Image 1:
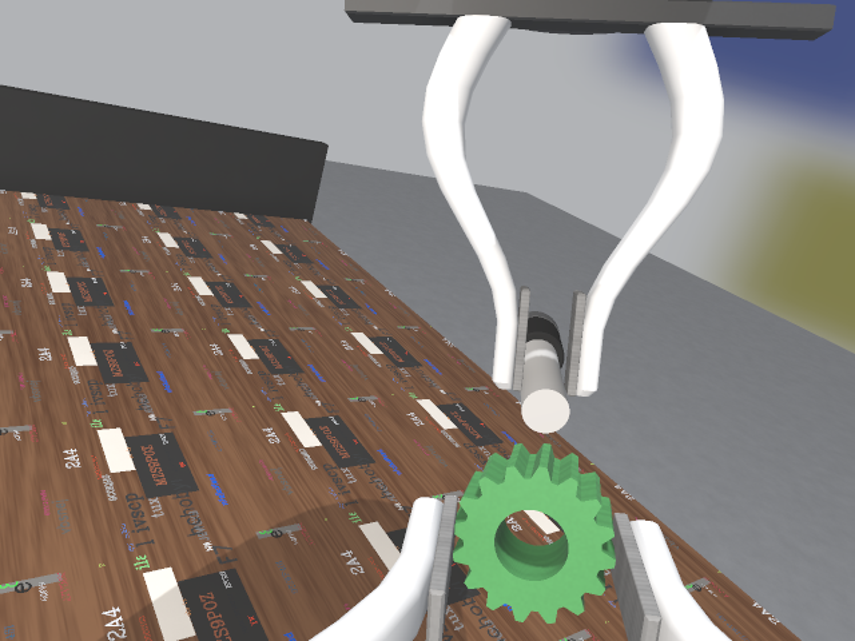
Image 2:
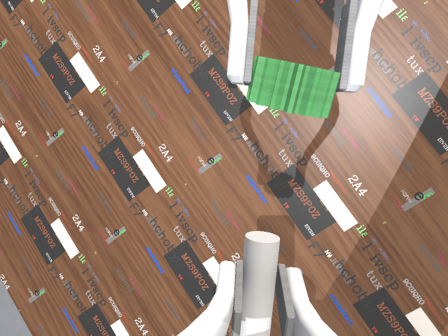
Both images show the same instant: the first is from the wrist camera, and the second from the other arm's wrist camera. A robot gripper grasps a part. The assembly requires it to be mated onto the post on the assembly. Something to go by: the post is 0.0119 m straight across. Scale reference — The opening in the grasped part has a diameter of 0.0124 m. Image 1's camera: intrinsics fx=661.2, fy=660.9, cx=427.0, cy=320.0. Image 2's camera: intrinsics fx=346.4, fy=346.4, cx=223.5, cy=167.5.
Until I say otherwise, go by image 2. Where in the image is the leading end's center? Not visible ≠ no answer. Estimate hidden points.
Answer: (286, 107)
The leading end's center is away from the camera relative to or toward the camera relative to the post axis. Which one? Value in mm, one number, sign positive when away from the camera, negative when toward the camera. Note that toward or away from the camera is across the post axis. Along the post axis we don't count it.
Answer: 2.9
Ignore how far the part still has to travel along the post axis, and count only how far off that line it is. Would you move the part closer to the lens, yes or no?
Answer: Yes
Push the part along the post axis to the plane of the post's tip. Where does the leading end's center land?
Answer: (273, 235)
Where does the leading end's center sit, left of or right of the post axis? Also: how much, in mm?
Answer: right, 3.7 mm
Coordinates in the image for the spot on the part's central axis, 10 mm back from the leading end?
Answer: (294, 77)
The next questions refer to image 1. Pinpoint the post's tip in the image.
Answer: (545, 411)
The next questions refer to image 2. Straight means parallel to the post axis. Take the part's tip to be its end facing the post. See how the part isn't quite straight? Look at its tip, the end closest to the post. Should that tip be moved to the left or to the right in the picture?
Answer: Right
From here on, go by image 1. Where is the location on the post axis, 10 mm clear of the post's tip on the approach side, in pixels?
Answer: (547, 428)
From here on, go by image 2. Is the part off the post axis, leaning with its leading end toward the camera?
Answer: no
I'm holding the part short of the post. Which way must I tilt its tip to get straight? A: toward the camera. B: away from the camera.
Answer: A
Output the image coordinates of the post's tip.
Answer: (262, 236)
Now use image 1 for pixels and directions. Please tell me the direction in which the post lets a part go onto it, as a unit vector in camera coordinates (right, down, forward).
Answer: [0.11, -0.26, 0.96]
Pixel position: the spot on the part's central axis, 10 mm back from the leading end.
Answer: (532, 535)
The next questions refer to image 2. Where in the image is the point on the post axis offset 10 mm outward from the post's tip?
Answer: (265, 208)
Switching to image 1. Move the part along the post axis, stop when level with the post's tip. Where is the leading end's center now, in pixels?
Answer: (528, 418)
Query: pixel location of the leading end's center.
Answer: (536, 513)
